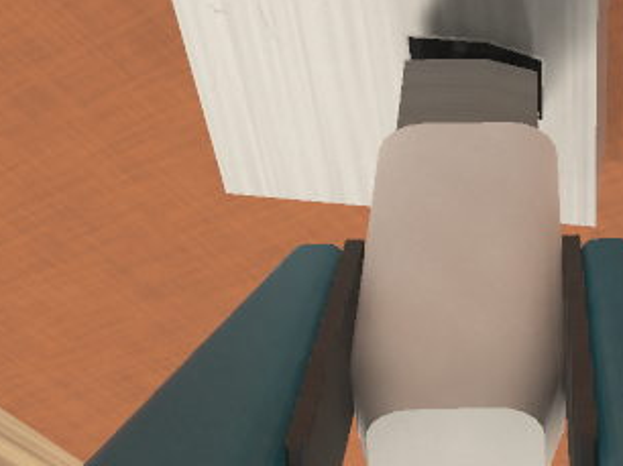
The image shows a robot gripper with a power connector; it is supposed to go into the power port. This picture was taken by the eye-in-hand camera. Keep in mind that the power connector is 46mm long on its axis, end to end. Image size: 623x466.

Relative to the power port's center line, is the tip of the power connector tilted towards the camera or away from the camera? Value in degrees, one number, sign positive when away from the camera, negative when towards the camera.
+6
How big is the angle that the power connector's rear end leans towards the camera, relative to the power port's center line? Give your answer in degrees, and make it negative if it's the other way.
+6
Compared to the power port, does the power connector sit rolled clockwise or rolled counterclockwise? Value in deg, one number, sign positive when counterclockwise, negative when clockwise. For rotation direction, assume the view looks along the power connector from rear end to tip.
-1
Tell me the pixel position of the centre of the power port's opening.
(477, 85)
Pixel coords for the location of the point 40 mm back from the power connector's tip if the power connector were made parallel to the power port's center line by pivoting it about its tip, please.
(392, 416)
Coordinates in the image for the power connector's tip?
(473, 102)
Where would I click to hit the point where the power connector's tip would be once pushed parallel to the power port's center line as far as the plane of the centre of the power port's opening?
(477, 85)
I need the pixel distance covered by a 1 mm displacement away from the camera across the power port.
6.0
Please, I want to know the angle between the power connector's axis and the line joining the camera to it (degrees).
41 degrees
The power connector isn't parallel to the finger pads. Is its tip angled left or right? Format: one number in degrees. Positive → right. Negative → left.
0
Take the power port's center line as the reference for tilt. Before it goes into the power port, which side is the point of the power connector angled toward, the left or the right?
It's angled toward the left.
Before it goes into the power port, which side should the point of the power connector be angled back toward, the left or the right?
It should be angled back toward the right.
